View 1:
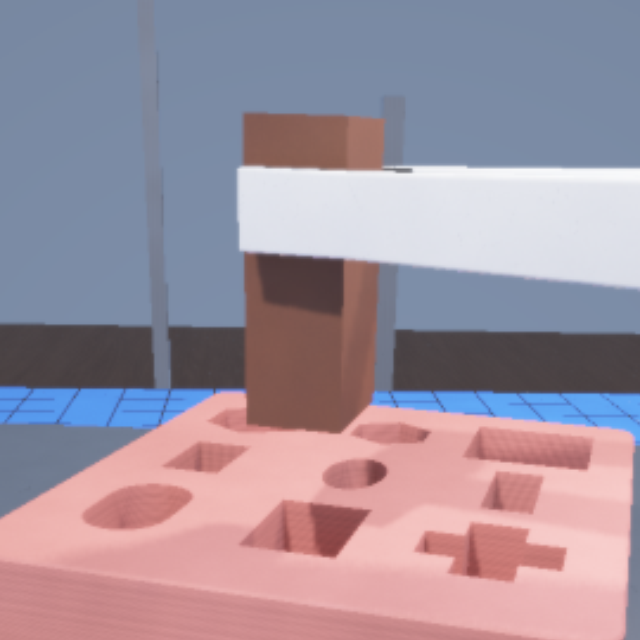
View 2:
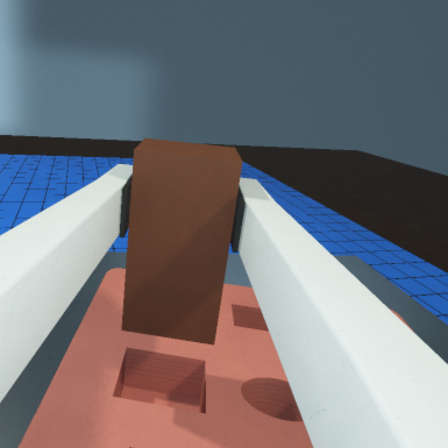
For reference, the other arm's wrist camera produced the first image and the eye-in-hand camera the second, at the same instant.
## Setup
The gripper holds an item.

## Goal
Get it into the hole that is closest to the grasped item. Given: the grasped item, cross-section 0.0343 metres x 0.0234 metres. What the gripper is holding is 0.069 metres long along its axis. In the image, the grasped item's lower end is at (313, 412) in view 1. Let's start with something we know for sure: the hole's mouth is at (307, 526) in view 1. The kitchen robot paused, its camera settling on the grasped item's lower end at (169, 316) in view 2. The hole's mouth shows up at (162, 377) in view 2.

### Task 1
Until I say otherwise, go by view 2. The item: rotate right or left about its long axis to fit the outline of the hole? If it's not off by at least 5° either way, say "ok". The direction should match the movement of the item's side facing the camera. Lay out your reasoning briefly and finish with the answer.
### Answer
Across its tip, its midline runs from (127, 310) to (213, 323)
Matched to the hole, that would run from (127, 309) to (213, 323)
So it's rolled about 1° right
Answer: ok

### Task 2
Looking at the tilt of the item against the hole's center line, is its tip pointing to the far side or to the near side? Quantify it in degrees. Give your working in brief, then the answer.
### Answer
Tip at (169, 316)
50 mm back along its center line: (183, 199)
If it were straight, that would be at (183, 199)
The difference has a component of 0.0 px to the near side
At about 0.92 px/mm, that's 0.0 / 0.92 = 0.0 mm
Its rear end leans asin(0.0 / 50) = 0° that way
Answer: 0°
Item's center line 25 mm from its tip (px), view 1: (314, 312)
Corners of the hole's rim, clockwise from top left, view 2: (126, 347), (205, 360), (206, 413), (112, 396)
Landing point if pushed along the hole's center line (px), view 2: (162, 379)
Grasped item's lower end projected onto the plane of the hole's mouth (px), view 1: (311, 526)

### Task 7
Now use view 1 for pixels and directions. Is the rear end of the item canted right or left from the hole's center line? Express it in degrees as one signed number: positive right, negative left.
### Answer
0
